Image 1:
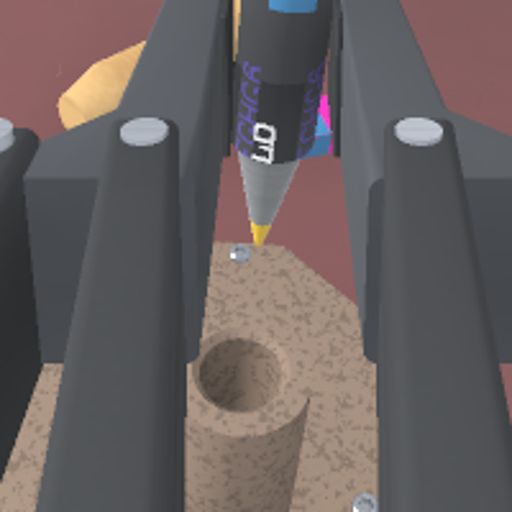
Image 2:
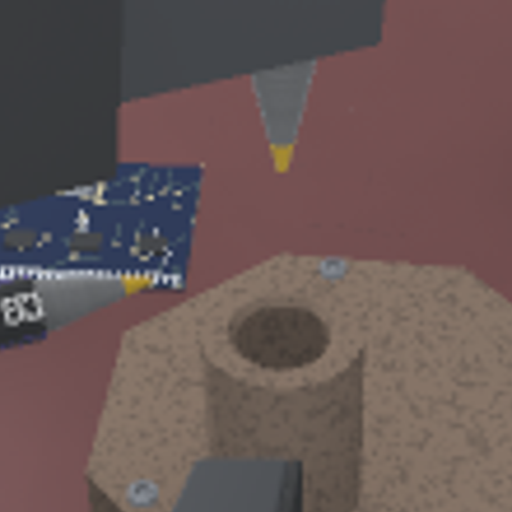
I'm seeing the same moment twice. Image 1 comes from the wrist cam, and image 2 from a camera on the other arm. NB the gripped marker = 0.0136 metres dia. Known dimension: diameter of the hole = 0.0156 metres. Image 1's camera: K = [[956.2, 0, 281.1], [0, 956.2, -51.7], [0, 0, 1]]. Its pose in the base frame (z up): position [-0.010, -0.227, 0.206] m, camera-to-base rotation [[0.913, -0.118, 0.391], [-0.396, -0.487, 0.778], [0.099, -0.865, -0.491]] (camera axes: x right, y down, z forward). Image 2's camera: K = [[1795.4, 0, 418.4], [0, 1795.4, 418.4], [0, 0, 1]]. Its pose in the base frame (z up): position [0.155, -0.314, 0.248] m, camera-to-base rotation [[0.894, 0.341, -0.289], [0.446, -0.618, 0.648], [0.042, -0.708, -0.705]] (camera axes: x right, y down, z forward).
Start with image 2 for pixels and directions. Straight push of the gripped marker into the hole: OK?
Yes. It's lined up and straight, so guide it straight in.
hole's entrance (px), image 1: (241, 368)
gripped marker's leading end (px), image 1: (258, 242)
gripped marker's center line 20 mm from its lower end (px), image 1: (269, 152)
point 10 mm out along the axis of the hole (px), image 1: (245, 332)
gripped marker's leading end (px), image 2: (282, 170)
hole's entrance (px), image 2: (282, 331)
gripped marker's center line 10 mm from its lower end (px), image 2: (281, 115)
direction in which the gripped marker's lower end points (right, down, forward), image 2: [-0.05, 0.71, 0.70]
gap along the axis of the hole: 33 mm
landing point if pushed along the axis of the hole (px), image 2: (284, 332)
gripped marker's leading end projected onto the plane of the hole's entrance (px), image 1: (243, 368)
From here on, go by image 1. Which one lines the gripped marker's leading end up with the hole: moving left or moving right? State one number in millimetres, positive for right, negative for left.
0
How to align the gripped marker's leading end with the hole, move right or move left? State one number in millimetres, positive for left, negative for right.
0
